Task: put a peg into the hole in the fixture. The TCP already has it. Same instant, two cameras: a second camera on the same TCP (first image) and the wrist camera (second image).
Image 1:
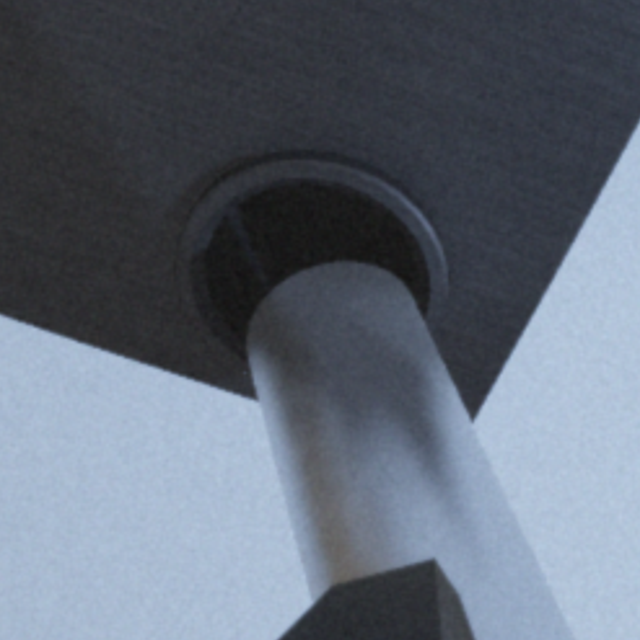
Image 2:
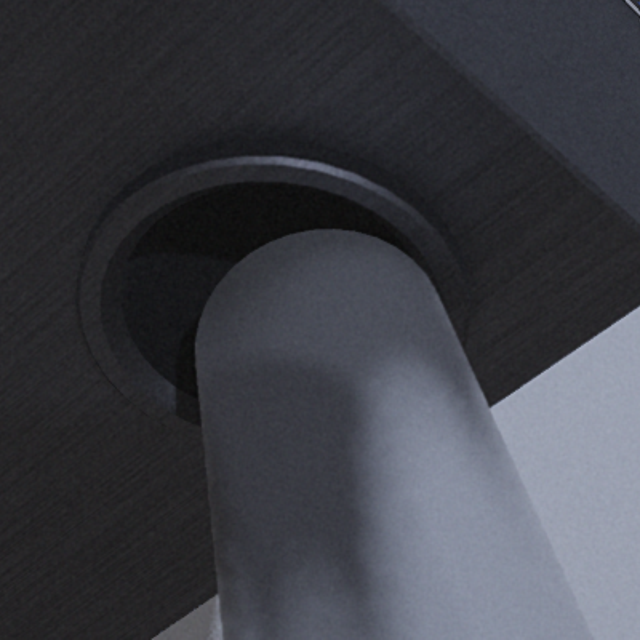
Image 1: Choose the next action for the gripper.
Swing the peg's back end 19 deg left, pivoting on its tip. Shift the peg 3.1 mm left and 2.6 mm to the near side. Then guide it straight in.
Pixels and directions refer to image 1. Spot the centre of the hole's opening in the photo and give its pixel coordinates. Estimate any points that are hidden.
[308, 286]
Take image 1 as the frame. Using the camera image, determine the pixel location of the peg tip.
[329, 323]
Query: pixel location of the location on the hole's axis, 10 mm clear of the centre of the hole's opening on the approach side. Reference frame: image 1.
[297, 338]
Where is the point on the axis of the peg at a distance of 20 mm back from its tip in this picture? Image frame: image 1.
[373, 446]
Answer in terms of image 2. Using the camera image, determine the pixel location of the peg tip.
[319, 334]
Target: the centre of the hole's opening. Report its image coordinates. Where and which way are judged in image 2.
[273, 320]
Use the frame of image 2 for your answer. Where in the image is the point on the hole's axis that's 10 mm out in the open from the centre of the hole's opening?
[260, 408]
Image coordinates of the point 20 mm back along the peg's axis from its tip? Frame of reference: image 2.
[354, 466]
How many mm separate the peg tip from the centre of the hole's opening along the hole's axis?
2.6 mm
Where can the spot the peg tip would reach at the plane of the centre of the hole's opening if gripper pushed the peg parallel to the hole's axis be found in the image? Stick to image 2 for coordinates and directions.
[321, 312]
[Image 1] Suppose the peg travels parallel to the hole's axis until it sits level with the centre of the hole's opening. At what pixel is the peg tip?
[331, 310]
